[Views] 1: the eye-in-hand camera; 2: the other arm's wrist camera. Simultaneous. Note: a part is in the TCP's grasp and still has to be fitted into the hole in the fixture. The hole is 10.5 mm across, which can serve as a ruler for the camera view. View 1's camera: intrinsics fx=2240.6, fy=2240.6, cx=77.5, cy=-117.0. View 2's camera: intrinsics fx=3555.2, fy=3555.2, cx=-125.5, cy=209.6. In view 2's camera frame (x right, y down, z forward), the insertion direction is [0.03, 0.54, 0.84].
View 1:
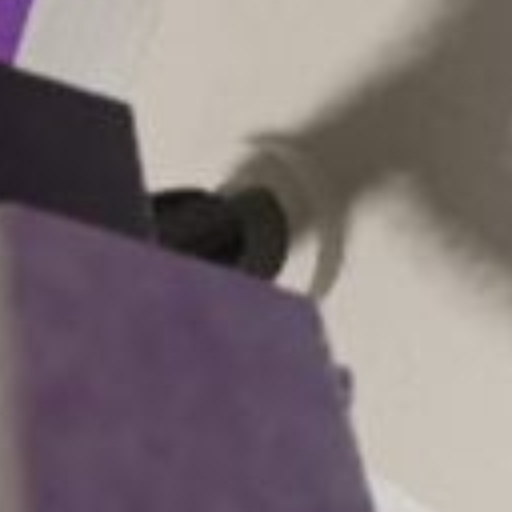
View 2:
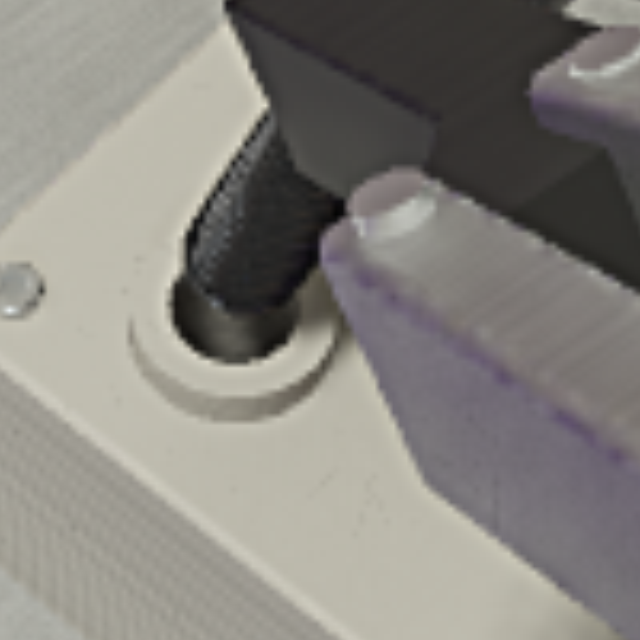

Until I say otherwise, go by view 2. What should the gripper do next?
Tilt the part's tail end 15° left and 3° away from the camera, pivoting on its tip. Then slide it straight in.
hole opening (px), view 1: (243, 235)
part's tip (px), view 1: (196, 241)
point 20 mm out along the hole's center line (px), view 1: (95, 252)
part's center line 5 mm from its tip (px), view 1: (173, 246)
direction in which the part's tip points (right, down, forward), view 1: [0.45, 0.07, 0.89]
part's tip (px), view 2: (239, 263)
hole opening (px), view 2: (234, 307)
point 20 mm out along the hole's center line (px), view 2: (248, 168)
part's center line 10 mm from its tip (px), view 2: (280, 204)
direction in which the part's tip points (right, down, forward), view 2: [-0.22, 0.45, 0.86]
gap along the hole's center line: 6.8 mm
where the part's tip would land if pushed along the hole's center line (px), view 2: (234, 308)
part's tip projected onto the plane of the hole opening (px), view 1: (244, 236)
